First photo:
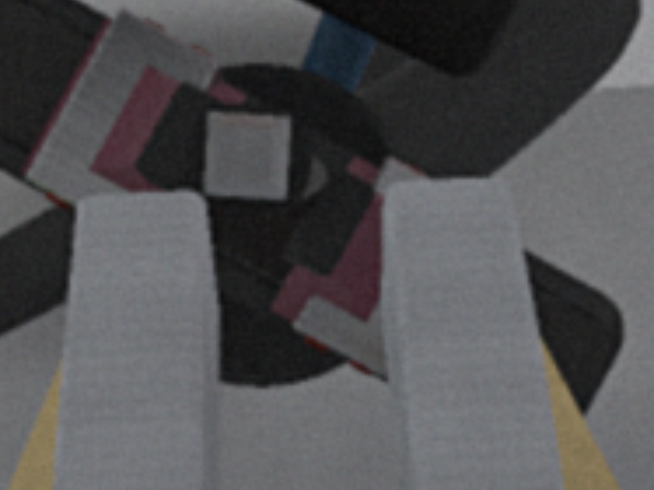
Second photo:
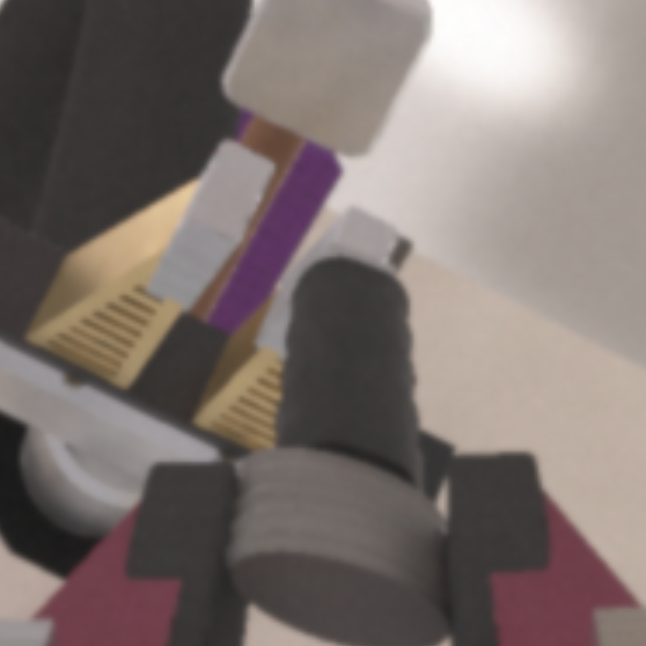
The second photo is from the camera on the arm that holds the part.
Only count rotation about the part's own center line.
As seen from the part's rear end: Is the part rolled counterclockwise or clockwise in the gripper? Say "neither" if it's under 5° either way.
Clockwise

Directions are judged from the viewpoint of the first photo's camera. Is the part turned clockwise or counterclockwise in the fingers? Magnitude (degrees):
25° counterclockwise

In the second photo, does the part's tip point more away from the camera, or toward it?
Away

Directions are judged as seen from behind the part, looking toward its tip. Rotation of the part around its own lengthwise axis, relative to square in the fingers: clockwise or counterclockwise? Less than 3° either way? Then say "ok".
Clockwise
